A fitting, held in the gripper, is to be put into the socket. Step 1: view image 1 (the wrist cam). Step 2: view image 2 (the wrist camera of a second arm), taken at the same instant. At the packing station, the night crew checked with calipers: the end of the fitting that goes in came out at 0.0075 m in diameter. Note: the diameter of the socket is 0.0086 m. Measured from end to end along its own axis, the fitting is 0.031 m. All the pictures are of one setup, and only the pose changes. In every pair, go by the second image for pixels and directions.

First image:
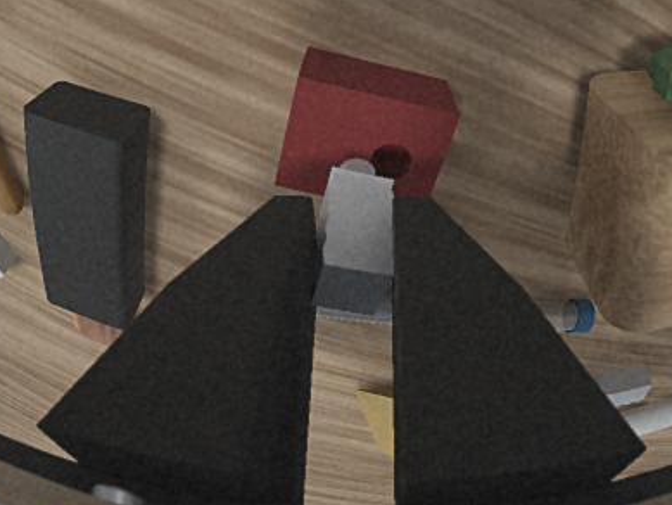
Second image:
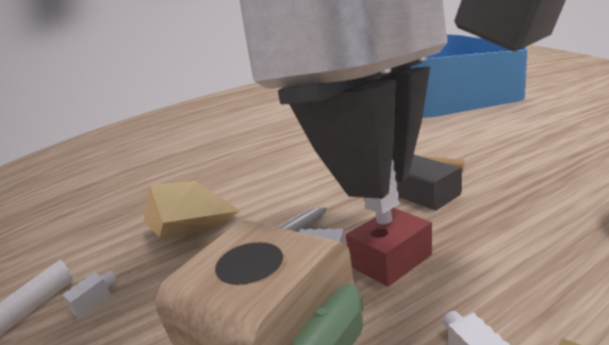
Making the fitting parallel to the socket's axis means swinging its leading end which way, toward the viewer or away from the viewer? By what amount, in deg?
away, 5 degrees
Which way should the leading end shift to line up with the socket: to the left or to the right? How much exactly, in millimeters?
left, 3.0 mm
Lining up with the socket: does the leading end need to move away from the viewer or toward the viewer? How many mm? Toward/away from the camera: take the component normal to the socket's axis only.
toward, 6.5 mm
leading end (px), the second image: [384, 220]

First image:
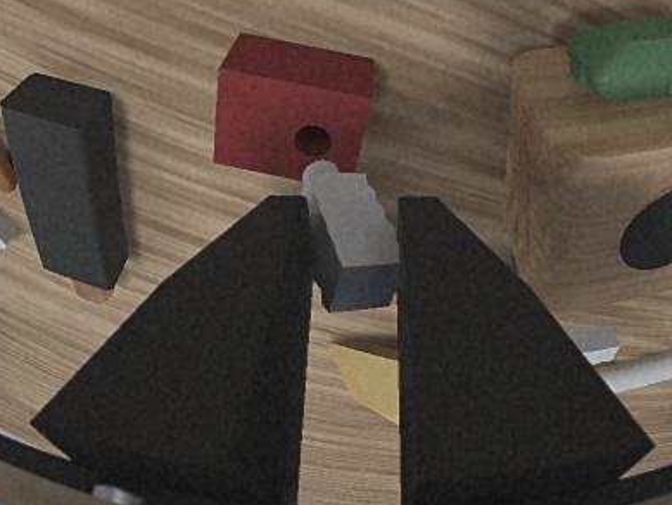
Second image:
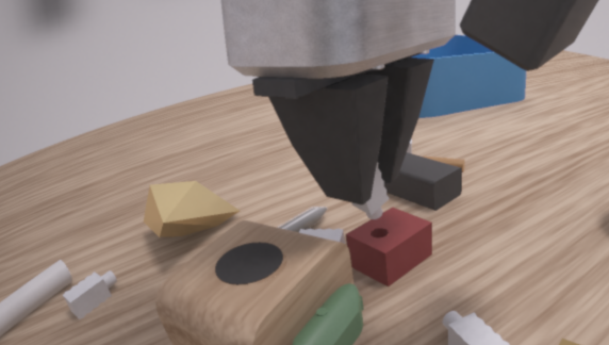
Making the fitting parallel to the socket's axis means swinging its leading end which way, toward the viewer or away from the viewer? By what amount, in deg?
toward, 16 degrees
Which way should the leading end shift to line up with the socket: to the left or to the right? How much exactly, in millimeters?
right, 1.3 mm
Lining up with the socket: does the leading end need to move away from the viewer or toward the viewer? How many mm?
away, 2.4 mm
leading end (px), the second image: [374, 213]

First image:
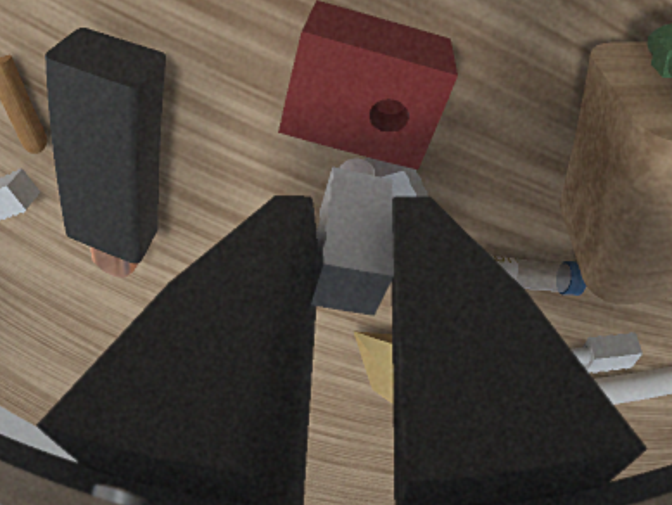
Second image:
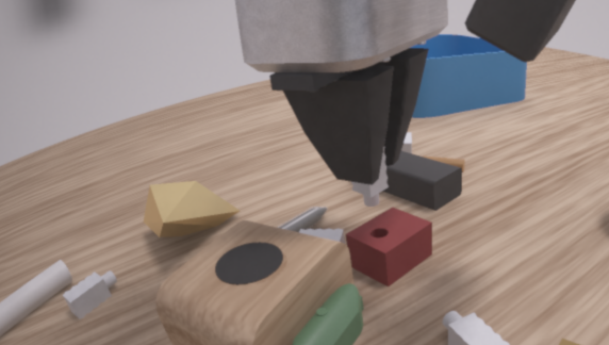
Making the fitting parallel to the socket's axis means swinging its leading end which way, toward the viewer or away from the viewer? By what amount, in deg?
toward, 2 degrees
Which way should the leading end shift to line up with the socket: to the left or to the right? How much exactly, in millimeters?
right, 2.3 mm
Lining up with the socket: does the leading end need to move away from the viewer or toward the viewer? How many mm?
toward, 8.5 mm
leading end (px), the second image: [371, 202]

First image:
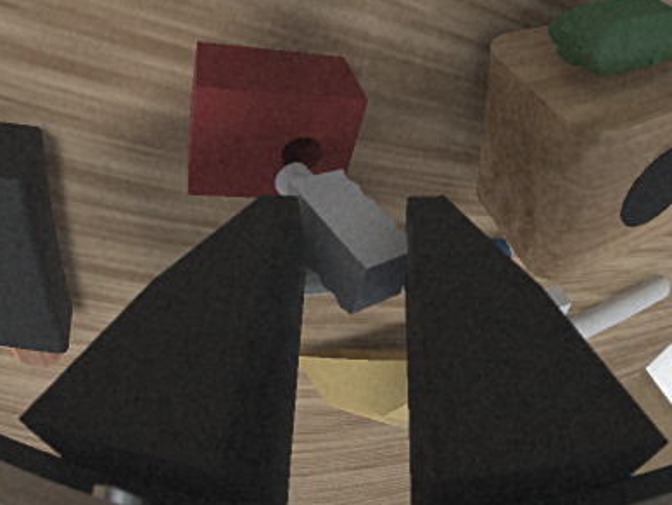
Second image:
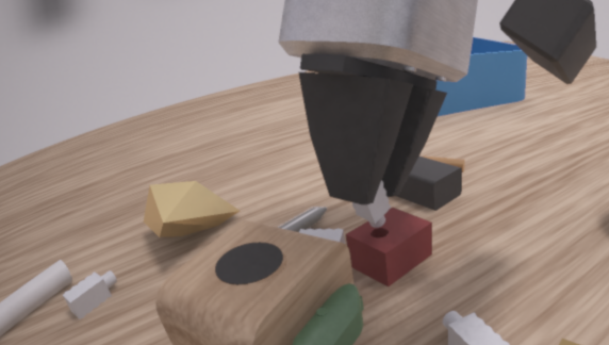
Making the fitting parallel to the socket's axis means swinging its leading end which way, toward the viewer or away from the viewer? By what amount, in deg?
toward, 16 degrees
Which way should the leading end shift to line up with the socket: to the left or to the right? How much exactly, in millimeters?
right, 0.3 mm
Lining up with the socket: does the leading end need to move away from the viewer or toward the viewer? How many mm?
toward, 4.0 mm
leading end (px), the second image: [377, 221]

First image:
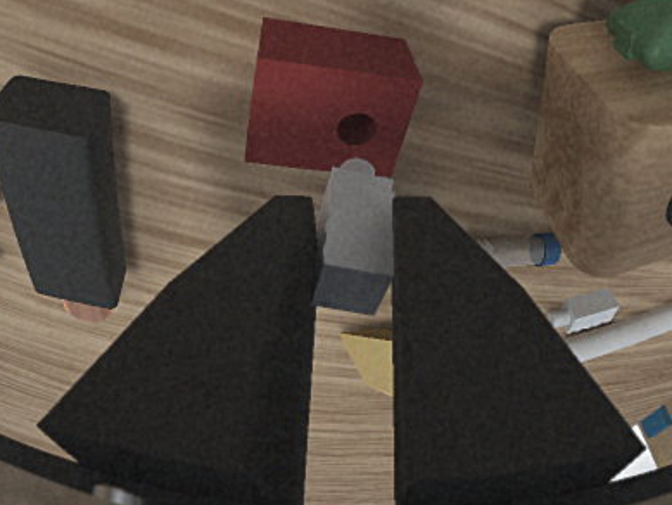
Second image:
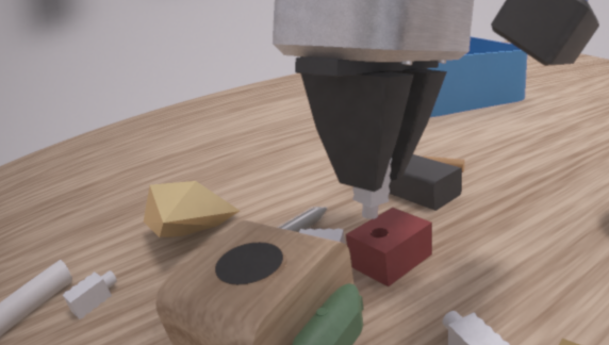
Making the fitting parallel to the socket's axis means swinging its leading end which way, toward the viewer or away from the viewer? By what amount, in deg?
away, 6 degrees
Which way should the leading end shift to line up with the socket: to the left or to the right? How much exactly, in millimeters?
right, 3.7 mm
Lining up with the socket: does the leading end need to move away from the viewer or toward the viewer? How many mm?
toward, 3.6 mm
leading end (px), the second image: [370, 215]
